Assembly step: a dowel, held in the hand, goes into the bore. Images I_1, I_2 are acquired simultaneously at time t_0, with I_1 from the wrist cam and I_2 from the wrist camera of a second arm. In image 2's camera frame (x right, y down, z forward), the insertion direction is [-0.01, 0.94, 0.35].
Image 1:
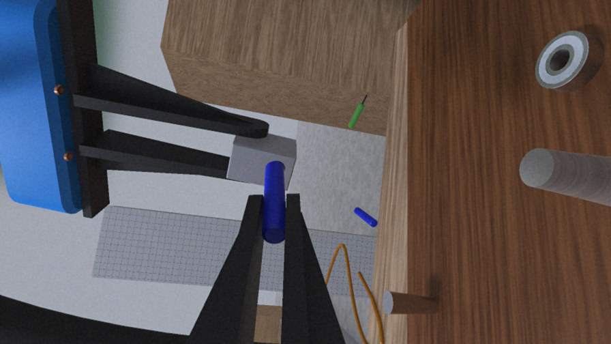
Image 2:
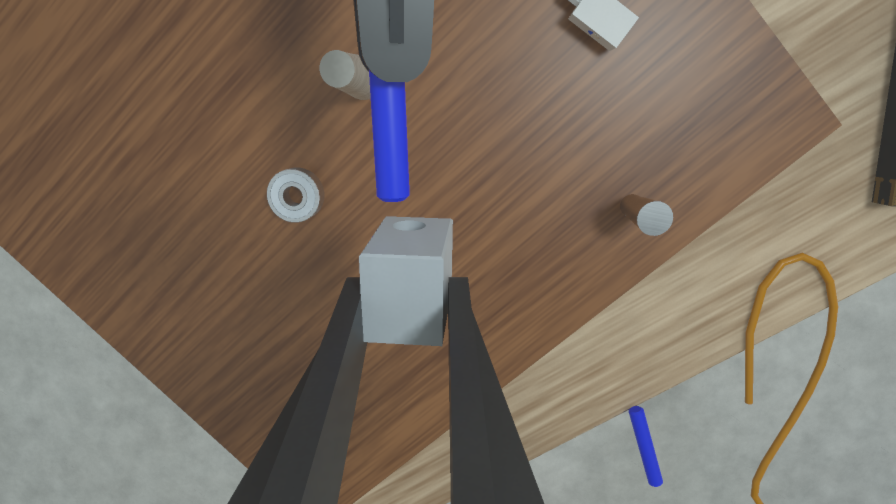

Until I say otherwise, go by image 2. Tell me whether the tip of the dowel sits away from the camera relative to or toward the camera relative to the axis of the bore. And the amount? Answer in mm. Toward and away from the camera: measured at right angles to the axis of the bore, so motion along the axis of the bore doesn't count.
toward, 0.8 mm
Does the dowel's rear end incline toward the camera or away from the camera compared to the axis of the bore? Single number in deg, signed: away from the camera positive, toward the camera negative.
+3
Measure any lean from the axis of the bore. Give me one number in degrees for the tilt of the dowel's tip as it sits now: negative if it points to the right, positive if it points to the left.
-2°
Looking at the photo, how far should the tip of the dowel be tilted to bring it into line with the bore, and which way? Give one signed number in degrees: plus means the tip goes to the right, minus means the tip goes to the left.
-2°
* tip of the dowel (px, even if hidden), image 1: (274, 168)
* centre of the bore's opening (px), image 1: (276, 169)
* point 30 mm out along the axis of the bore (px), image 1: (273, 203)
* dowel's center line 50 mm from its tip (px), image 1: (274, 234)
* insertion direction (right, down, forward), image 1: [-0.02, -0.46, 0.89]
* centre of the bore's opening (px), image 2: (409, 225)
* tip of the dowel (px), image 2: (393, 199)
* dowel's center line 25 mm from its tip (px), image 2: (388, 96)
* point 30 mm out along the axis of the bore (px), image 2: (407, 106)
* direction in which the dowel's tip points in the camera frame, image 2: [0.02, 0.95, 0.31]
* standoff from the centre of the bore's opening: 7.2 mm
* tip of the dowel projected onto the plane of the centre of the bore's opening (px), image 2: (394, 226)
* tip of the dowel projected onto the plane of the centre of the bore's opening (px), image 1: (275, 161)
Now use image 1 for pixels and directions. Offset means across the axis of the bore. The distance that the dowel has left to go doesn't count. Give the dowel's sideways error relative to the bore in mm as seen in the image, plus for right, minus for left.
-0.9 mm
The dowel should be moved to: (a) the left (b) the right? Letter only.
b
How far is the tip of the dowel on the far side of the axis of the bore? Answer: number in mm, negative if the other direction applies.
-3.9
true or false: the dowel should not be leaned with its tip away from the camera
true
